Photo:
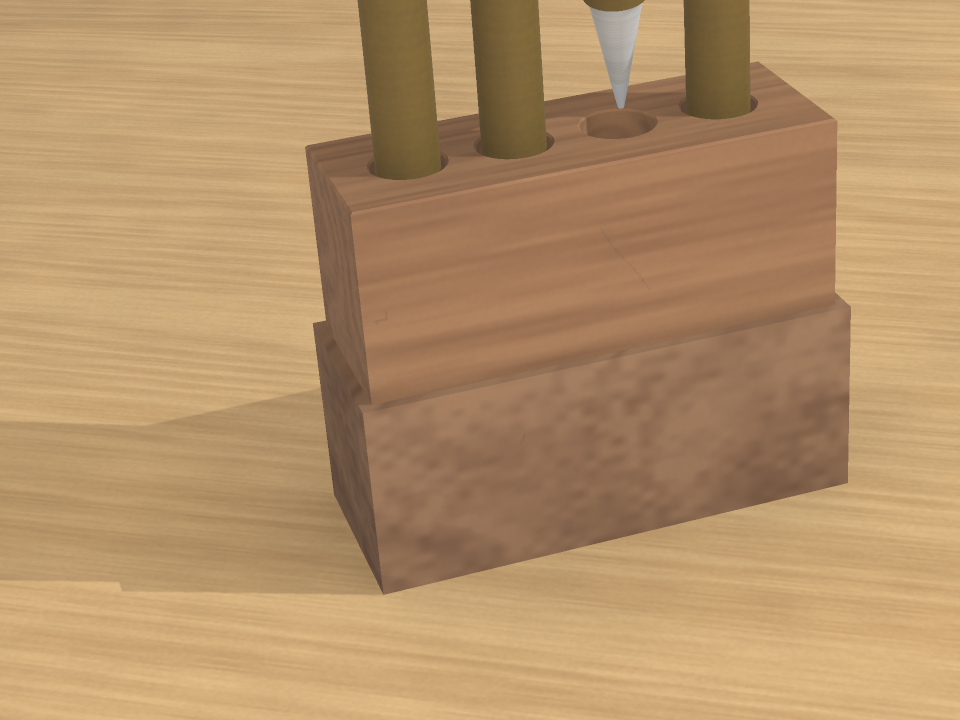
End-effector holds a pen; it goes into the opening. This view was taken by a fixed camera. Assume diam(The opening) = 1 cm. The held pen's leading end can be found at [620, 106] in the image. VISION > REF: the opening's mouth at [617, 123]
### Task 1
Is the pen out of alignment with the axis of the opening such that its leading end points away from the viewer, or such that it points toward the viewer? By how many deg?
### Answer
away, 13 deg

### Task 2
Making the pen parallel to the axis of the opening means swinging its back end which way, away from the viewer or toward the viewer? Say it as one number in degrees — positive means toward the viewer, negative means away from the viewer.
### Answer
-13

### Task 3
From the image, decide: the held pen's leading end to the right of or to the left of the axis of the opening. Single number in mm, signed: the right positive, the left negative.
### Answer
0.6

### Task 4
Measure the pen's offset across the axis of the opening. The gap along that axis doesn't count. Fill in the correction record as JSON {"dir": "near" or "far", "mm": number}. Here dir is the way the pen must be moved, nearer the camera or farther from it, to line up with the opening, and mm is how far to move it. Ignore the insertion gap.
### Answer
{"dir": "near", "mm": 5.2}

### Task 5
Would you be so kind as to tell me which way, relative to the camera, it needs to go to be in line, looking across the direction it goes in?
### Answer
Toward the camera
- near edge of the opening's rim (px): [617, 138]
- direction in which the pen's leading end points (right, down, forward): [0.09, 0.75, 0.66]
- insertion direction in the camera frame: [0.07, 0.88, 0.48]

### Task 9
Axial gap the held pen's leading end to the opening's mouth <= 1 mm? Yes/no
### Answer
yes
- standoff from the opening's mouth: 0.2 mm
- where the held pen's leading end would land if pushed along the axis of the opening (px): [621, 108]
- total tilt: 13 deg
